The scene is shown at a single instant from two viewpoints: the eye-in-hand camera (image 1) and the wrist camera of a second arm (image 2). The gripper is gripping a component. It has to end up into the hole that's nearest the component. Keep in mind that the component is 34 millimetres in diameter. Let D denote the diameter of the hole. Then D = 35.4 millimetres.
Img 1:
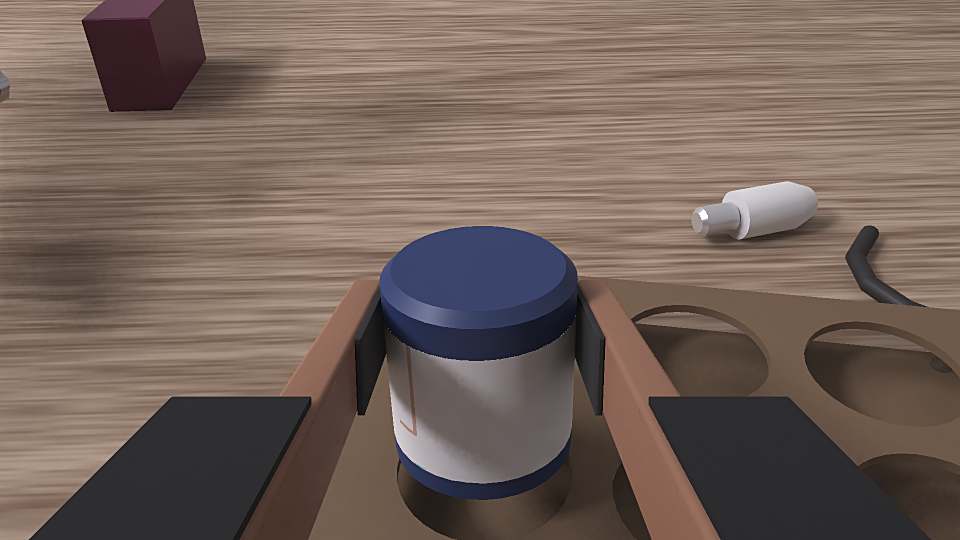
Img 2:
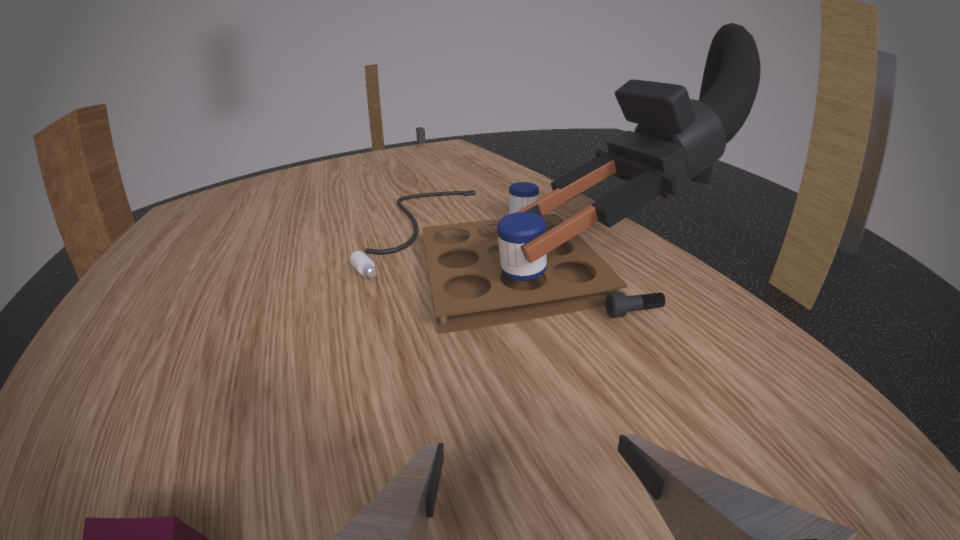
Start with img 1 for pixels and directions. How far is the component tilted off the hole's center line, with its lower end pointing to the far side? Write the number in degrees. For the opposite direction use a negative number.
-6

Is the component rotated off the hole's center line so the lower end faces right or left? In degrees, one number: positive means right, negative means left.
1

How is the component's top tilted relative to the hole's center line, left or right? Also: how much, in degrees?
left, 1°

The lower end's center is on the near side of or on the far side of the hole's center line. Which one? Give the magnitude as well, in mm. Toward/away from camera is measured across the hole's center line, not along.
near side, 0.2 mm

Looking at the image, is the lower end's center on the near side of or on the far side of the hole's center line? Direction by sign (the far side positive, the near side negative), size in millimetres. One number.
-0.2
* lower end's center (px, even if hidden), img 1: (483,442)
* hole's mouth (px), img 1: (484,467)
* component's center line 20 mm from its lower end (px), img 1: (481,359)
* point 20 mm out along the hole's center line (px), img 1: (483,396)
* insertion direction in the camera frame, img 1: [0.01, 0.82, 0.58]
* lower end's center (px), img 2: (524,269)
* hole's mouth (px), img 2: (523,277)
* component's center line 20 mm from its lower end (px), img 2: (522,246)
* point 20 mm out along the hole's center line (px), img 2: (524,254)
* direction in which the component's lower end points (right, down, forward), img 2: [0.12, 0.82, 0.56]
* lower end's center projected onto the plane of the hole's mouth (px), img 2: (523,277)
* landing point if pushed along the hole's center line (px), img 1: (483,468)

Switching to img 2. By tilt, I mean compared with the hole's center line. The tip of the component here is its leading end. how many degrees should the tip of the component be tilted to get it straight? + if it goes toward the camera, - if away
+4°
